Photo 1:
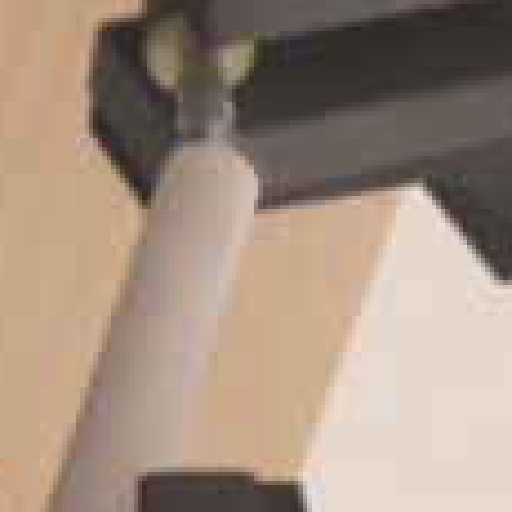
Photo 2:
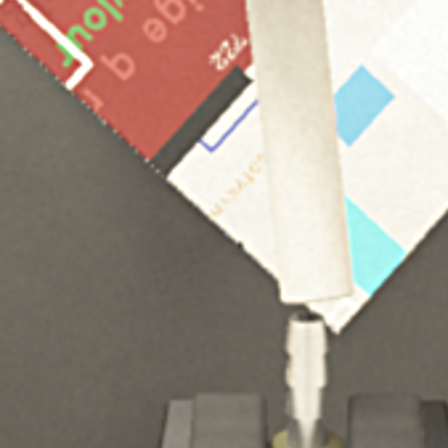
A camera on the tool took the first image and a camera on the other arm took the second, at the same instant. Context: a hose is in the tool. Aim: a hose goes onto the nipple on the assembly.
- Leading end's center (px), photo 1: [211, 177]
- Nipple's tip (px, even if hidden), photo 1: [210, 173]
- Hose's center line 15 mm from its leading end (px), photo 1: [160, 333]
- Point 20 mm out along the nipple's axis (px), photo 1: [227, 371]
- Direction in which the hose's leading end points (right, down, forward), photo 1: [0.27, -0.81, 0.52]
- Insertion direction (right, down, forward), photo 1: [-0.01, -0.79, 0.62]
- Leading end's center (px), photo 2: [318, 299]
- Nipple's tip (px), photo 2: [307, 317]
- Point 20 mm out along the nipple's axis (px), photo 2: [307, 103]
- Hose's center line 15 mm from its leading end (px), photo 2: [300, 137]
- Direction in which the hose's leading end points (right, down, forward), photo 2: [0.12, 0.97, 0.21]
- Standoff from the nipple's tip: 0.002 m
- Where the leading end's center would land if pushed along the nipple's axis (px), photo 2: [318, 316]
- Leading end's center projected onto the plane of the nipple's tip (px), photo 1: [210, 161]
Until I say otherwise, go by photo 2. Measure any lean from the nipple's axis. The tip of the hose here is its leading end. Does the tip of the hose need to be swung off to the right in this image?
No.
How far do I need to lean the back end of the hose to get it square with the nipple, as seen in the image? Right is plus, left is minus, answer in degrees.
6.8°
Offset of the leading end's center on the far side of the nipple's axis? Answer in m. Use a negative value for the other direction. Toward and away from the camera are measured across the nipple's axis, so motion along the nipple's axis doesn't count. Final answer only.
0.000
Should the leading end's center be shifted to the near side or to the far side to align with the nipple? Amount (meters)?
0.000 m
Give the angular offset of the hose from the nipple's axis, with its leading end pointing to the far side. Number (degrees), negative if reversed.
-15.6
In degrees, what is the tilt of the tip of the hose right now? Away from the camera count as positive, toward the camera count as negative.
-15.6°
